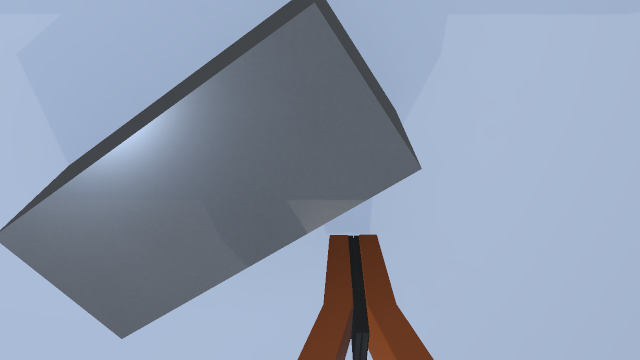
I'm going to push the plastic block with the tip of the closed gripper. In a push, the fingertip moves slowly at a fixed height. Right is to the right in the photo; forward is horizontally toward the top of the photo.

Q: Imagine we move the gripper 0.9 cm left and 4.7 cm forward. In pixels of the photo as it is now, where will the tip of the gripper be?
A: (321, 90)

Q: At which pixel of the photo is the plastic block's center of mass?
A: (215, 166)

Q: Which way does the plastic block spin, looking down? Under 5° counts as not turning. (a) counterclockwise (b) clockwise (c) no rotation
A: a

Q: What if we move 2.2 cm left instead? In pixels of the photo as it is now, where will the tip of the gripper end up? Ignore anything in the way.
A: (275, 252)

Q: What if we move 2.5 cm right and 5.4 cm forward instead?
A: (469, 63)

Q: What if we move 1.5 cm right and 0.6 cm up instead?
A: (409, 265)
